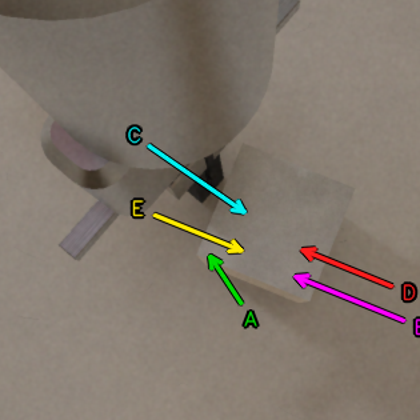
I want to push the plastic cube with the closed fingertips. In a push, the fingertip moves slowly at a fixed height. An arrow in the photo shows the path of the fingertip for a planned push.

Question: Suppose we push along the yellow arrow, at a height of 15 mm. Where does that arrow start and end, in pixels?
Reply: From (154, 215) to (240, 250)

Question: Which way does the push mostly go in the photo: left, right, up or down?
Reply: right

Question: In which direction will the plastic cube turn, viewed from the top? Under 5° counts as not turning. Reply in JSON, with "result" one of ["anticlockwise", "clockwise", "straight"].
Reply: {"result": "anticlockwise"}
